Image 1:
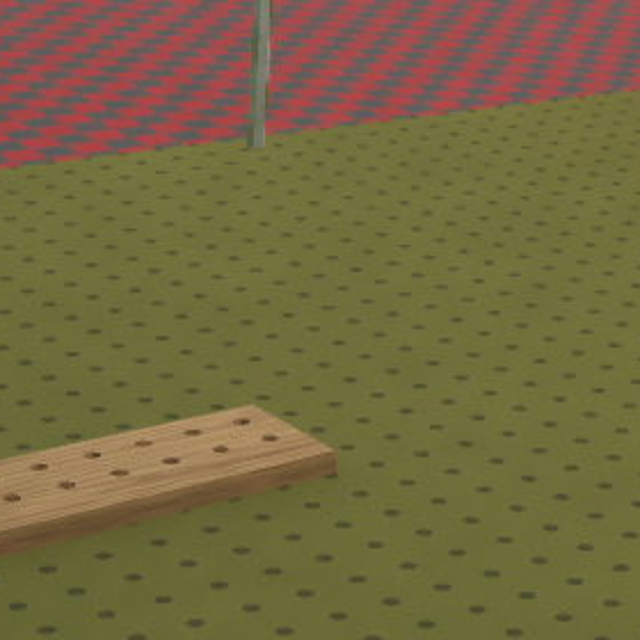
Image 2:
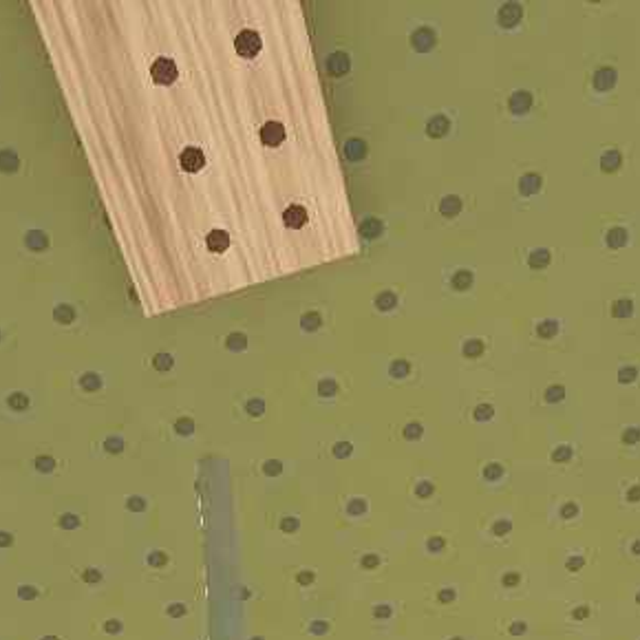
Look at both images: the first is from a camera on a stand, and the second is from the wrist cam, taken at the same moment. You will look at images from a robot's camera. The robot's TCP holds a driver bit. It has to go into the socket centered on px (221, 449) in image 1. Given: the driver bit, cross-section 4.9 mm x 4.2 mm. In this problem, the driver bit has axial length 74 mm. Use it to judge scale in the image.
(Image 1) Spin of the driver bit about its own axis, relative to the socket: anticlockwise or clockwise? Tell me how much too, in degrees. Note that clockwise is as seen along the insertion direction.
16° clockwise
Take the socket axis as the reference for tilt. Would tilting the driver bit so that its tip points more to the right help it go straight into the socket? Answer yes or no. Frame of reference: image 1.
yes
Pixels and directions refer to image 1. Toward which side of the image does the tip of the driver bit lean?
Left
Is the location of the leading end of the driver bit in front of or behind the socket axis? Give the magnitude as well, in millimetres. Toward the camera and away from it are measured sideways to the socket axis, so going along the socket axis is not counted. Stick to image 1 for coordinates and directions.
1.6 mm behind
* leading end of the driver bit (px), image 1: (255, 147)
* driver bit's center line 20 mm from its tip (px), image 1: (259, 74)
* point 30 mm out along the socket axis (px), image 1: (218, 349)
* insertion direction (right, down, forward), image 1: [-0.08, 0.90, 0.43]
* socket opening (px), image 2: (192, 159)
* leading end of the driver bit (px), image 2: (213, 464)
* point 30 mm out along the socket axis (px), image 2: (200, 223)
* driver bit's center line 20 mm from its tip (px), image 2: (220, 558)
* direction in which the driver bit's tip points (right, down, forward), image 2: [-0.07, -0.69, 0.72]
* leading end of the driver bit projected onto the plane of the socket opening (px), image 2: (186, 219)
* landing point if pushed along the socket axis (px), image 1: (261, 447)
